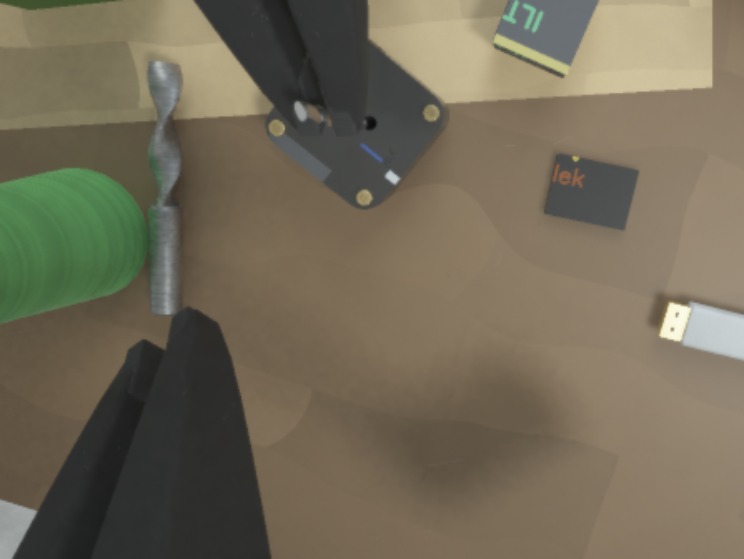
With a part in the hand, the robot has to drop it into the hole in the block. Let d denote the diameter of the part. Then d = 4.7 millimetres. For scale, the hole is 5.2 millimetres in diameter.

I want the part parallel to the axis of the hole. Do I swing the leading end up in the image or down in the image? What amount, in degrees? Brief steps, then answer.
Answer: Leading end at [360, 124]
50 mm back along its center line: [316, 114]
If it were straight, that would be at [307, 124]
The difference has a component of 9.6 px up in the image
At about 4.0 px/mm, that's 9.6 / 4.0 = 2.4 mm
Its rear end leans asin(2.4 / 50) = 3° that way, so its leading end points down in the image
=> 3° up
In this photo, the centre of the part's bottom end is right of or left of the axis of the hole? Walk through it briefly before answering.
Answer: Leading end at [360, 124], hole at [369, 123]
Gap along the axis ≈ 6.1 mm
Pushed straight in, it lands at [364, 124]
Its miss has a component of 4.7 px left
Scale that way ≈ 2.84 px/mm
Offset = 4.7 / 2.84 = 1.7 mm
=> left
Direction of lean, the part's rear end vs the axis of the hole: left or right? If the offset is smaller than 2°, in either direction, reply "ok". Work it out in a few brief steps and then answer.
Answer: Leading end at [360, 124]
50 mm back along its center line: [316, 114]
If it were straight, that would be at [307, 124]
The difference has a component of 9.2 px right
At about 3.92 px/mm, that's 9.2 / 3.92 = 2.3 mm
Its rear end leans asin(2.3 / 50) = 3° that way, so its leading end points left
=> right
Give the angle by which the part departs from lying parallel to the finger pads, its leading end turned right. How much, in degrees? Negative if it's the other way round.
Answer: -2
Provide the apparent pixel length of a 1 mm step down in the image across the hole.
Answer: 2.9
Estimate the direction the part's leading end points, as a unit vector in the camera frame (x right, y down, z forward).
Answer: [-0.04, -0.12, 0.99]
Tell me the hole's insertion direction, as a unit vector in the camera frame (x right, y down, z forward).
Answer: [0.01, -0.17, 0.99]
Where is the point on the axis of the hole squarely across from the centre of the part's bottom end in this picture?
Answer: [365, 123]
